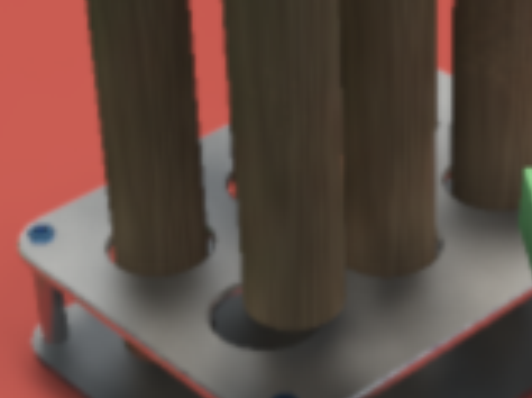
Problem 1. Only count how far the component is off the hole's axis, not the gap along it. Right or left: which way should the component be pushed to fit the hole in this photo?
It should be pushed to the left.
